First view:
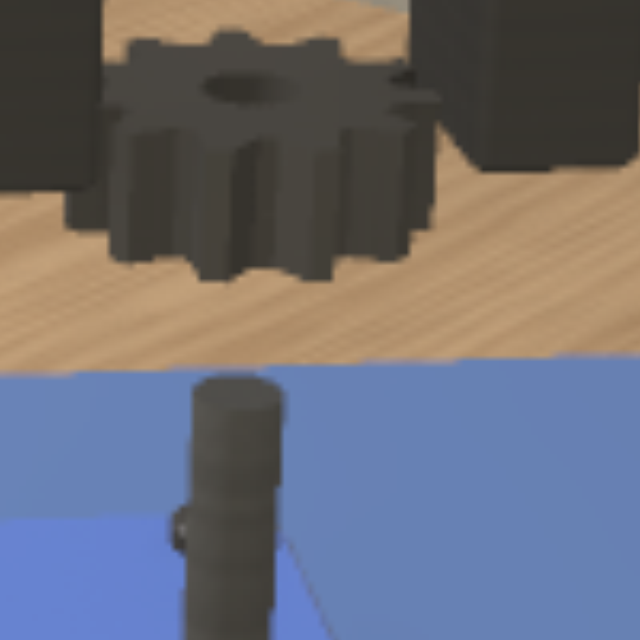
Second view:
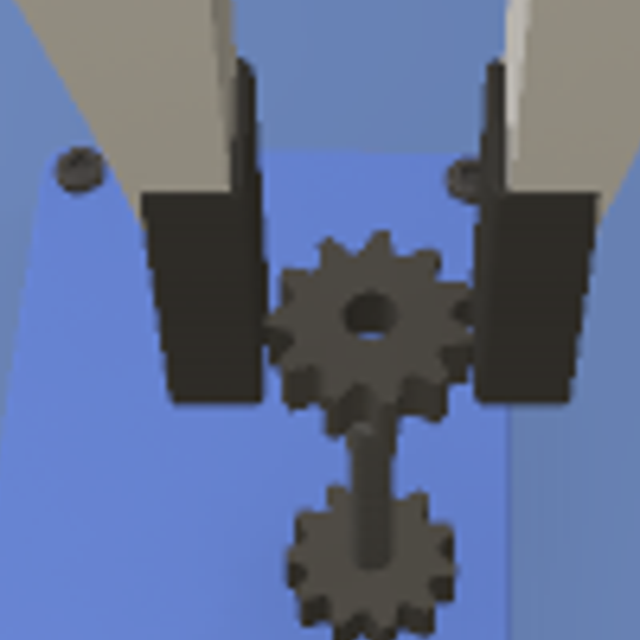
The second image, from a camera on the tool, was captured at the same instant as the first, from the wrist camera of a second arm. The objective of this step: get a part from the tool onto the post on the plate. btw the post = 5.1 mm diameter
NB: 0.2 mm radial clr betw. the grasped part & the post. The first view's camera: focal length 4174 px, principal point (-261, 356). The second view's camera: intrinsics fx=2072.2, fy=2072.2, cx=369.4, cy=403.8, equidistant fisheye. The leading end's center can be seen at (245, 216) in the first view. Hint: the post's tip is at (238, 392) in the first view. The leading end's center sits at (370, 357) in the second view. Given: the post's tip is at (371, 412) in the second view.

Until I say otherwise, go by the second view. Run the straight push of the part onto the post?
Yes. It's lined up and straight, so guide it straight on.
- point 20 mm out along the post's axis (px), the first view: (254, 49)
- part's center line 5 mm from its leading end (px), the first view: (249, 129)
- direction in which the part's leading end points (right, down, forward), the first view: [0.00, 0.92, 0.39]
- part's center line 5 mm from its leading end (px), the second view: (370, 328)
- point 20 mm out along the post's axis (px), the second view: (371, 301)
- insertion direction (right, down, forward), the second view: [0.00, 0.53, 0.85]
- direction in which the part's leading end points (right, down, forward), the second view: [0.00, 0.53, 0.85]
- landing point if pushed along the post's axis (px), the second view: (370, 412)
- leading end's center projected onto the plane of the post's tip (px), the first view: (237, 392)
